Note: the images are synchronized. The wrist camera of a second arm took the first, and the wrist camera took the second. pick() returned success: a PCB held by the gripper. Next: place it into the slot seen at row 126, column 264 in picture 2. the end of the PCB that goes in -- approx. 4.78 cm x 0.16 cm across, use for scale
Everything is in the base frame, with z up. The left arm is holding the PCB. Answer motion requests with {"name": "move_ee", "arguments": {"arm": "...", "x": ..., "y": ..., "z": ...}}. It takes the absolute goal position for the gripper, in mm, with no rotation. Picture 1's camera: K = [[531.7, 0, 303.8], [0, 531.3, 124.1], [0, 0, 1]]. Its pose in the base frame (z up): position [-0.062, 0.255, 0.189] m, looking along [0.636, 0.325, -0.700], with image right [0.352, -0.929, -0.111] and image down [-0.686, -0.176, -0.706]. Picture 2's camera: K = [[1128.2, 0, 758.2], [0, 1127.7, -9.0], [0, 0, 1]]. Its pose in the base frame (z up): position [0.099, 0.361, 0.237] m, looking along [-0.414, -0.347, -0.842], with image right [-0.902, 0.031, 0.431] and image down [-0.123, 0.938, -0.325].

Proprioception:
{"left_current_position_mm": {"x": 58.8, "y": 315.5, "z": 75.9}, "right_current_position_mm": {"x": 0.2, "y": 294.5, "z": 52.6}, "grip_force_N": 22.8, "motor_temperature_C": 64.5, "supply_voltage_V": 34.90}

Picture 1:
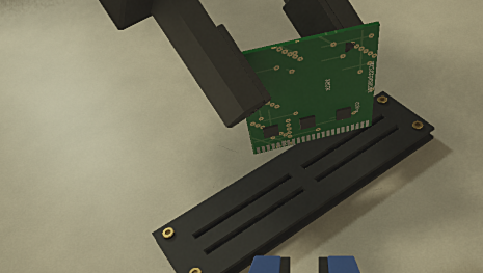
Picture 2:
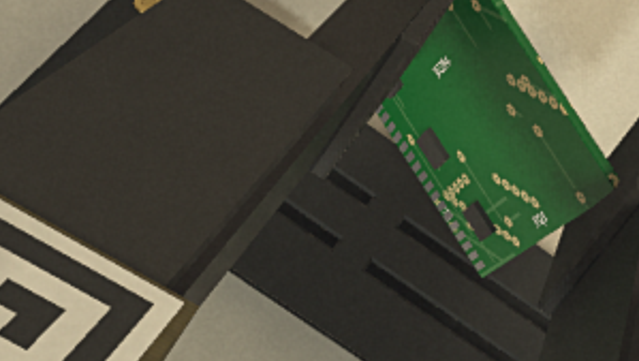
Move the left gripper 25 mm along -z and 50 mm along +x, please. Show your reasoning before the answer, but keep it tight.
Now at {"x": 58.8, "y": 315.5, "z": 75.9}
Move by {"x": 50.0, "y": 0.0, "z": -25.0}
x: 58.8 + 50.0 = 108.8
y: 315.5 + 0.0 = 315.5
z: 75.9 - 25.0 = 50.9
So: {"name": "move_ee", "arguments": {"arm": "left", "x": 108.8, "y": 315.5, "z": 50.9}}
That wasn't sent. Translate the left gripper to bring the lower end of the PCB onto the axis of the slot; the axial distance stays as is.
{"name": "move_ee", "arguments": {"arm": "left", "x": 81.6, "y": 304.7, "z": 75.9}}
